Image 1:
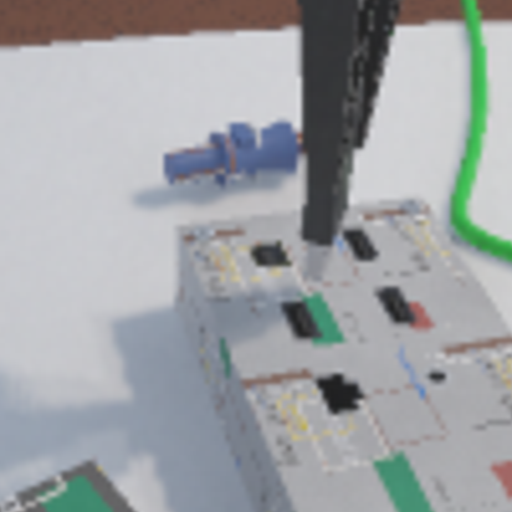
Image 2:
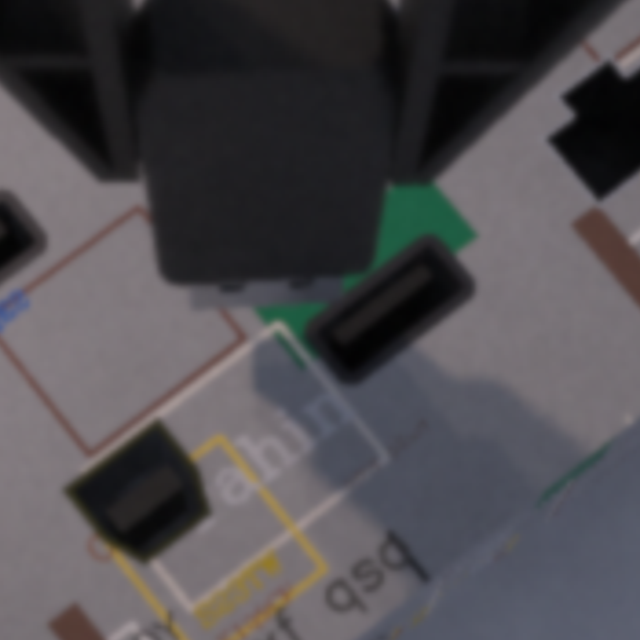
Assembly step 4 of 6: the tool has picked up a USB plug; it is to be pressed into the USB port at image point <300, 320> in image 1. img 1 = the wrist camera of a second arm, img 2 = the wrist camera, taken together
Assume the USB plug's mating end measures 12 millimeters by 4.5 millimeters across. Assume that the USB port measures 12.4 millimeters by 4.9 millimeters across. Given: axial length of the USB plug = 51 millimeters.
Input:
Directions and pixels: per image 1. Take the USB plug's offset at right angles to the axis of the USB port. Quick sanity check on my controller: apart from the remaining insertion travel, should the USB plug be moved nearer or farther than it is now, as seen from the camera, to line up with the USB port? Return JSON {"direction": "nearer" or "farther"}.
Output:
{"direction": "nearer"}
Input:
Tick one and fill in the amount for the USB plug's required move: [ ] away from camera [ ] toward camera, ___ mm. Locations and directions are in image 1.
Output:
Toward camera, 10.2 mm
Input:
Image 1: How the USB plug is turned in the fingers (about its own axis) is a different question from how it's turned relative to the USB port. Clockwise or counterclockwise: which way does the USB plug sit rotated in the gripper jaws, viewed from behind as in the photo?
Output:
Counterclockwise
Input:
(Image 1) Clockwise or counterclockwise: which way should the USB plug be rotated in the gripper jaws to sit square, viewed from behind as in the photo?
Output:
Clockwise
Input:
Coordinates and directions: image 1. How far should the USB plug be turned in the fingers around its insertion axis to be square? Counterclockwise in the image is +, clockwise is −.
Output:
-4°
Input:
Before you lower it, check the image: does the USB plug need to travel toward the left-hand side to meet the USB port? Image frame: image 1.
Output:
Yes
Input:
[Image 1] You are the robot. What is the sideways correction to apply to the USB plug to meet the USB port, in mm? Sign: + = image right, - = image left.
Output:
-2.4 mm
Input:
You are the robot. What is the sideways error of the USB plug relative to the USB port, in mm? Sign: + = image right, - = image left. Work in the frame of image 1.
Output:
+2.4 mm
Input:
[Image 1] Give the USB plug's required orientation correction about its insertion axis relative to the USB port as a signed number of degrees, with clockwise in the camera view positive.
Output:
-34°
